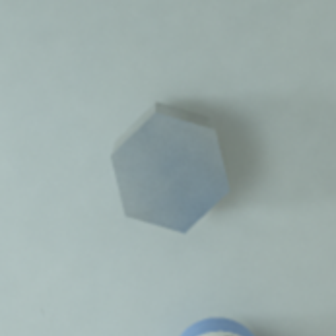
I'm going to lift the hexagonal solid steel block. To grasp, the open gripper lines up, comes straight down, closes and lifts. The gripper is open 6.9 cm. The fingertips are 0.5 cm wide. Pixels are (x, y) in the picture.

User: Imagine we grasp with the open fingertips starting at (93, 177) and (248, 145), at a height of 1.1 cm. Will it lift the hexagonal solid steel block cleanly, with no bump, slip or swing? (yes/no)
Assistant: yes
